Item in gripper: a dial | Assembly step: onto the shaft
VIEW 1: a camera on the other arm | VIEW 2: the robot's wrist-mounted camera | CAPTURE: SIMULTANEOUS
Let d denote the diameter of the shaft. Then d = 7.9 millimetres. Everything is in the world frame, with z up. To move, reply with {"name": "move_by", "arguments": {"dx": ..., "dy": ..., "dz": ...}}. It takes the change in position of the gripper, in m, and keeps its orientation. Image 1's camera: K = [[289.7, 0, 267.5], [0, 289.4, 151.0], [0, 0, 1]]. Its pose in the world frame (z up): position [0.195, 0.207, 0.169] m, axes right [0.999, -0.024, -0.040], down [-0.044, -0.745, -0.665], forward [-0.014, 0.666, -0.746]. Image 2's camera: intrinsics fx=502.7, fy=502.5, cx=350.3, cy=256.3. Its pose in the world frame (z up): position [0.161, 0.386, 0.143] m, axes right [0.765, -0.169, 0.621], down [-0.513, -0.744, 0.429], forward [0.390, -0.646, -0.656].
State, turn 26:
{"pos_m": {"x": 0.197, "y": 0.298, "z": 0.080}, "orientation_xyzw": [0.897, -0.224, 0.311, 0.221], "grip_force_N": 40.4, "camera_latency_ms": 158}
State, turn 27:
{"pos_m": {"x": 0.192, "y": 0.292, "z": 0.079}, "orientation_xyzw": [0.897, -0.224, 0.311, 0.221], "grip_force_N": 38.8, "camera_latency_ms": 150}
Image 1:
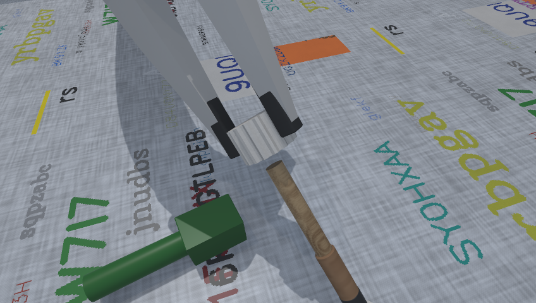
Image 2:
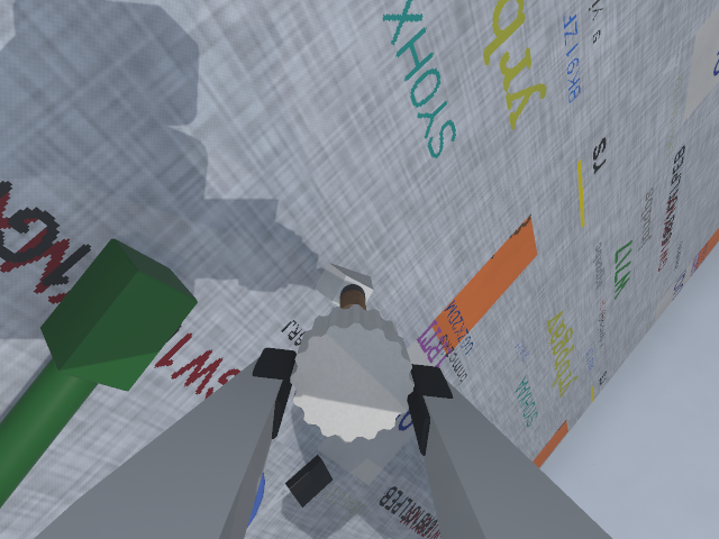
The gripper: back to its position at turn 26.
{"name": "move_by", "arguments": {"dx": 0.005, "dy": 0.006, "dz": 0.001}}
